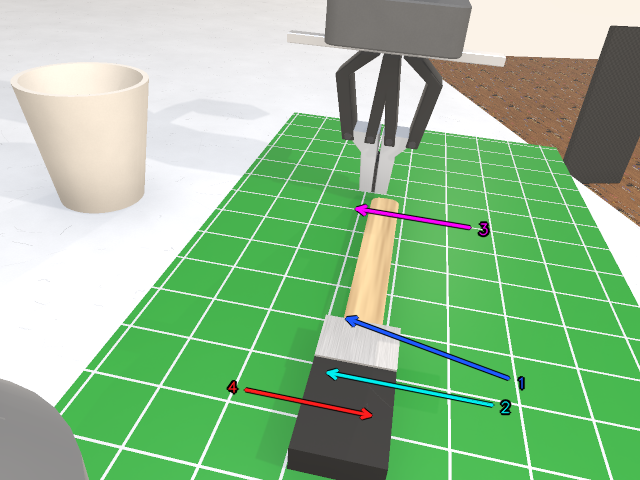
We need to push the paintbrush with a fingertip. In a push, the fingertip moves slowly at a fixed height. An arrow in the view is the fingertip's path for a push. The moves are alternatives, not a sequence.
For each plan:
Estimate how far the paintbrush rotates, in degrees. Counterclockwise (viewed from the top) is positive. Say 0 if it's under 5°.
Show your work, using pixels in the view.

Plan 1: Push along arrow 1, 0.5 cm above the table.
Center of mass: (364, 314)
Path: (508, 378) to (347, 318)
Looking along the push, its line passes 0.6 cm left of the center of mass.
Pushing on the left turns it clockwise.
Answer: -14

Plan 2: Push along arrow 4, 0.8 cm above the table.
Center of mass: (364, 314)
Path: (246, 389) to (370, 415)
Looking along the push, its line passes 6.0 cm right of the center of mass.
Pushing on the right turns it counterclockwise.
Answer: 18
